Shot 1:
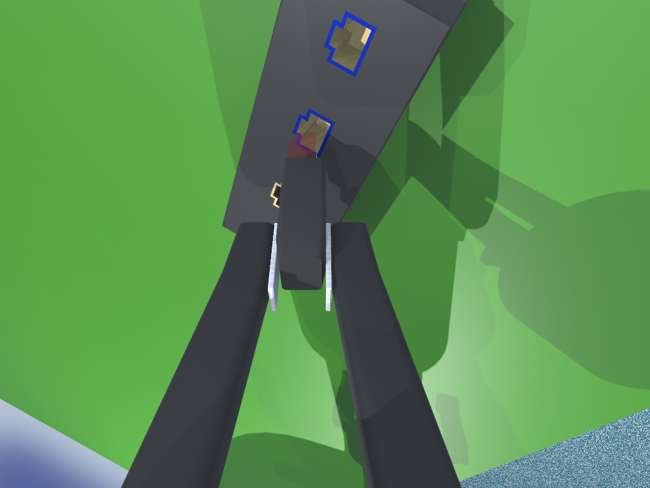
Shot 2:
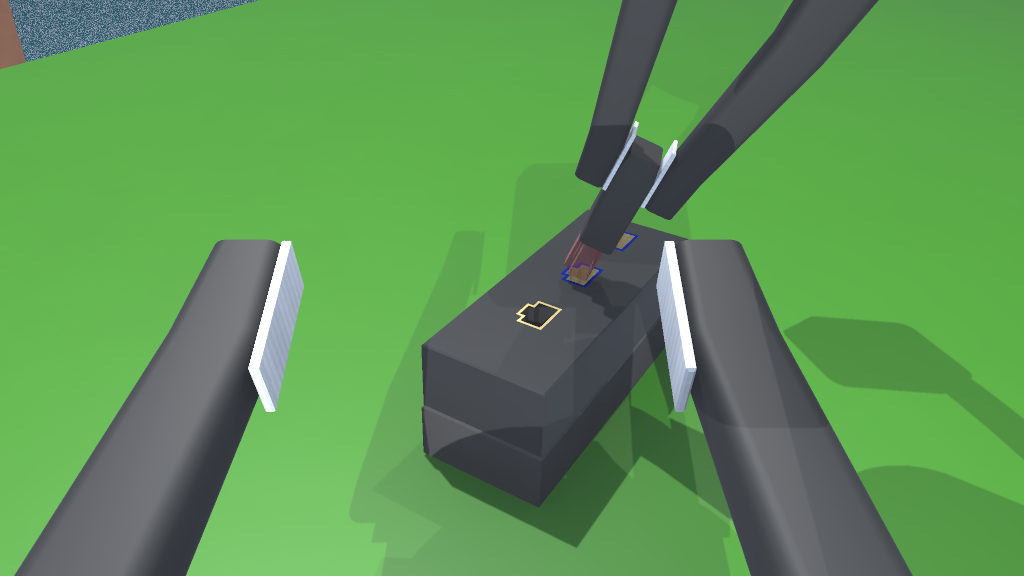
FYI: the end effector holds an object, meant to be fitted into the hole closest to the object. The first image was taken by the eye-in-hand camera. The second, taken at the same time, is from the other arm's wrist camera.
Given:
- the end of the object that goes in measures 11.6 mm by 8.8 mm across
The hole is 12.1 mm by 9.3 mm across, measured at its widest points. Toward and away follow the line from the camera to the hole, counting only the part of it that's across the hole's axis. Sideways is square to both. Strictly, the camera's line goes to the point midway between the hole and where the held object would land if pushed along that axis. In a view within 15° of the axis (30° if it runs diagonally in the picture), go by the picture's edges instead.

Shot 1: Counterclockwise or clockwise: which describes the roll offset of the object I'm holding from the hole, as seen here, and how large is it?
Counterclockwise, 20°.

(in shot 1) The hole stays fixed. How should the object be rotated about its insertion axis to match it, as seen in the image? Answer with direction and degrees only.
clockwise 20 degrees

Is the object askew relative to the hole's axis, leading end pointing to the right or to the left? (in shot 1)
left

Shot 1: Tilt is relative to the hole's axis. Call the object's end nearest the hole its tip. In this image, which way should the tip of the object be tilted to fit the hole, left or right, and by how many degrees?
Right, 20 degrees

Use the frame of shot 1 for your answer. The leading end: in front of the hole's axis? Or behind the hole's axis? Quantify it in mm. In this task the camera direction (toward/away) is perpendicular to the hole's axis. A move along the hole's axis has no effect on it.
3 mm behind
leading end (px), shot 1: (306, 147)
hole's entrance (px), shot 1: (314, 133)
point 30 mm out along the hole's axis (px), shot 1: (274, 182)
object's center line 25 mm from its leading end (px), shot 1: (304, 200)
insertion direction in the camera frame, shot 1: [0.36, -0.63, 0.69]
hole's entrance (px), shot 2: (582, 274)
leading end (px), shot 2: (579, 268)
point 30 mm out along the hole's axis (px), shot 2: (589, 198)
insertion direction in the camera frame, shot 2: [-0.03, 0.85, 0.53]
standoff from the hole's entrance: 4 mm
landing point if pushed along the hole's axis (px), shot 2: (578, 278)
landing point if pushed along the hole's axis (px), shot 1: (311, 141)
